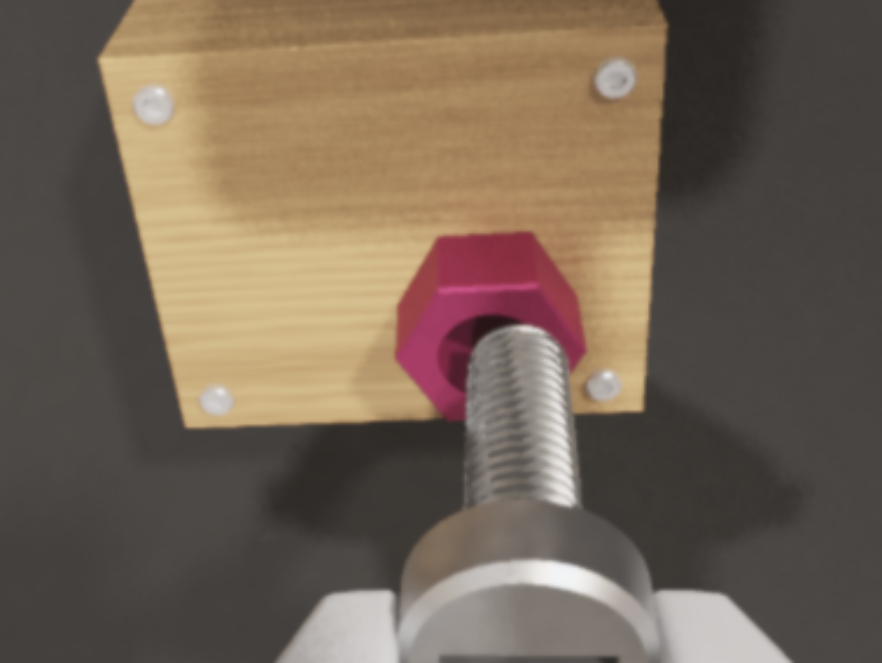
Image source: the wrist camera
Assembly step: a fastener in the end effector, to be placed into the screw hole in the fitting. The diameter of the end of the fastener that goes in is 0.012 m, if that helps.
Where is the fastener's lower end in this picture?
(518, 364)
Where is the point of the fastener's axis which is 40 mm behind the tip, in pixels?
(525, 620)
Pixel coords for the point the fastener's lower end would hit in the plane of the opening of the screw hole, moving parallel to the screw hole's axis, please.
(517, 362)
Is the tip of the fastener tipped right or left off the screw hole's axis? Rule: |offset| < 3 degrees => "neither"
neither
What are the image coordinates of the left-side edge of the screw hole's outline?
(437, 361)
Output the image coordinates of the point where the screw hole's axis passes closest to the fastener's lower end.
(490, 359)
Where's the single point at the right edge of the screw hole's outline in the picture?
(543, 353)
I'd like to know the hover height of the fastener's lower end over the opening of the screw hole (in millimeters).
0.5 mm
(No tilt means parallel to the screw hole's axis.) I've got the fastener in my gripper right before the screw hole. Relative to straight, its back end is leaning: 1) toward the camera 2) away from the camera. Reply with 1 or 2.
1
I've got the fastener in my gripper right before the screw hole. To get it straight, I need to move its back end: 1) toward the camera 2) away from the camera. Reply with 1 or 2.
2
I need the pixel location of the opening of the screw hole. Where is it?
(490, 357)
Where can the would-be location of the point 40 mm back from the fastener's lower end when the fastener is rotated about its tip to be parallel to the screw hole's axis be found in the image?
(542, 633)
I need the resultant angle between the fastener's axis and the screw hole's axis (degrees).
3.4 degrees
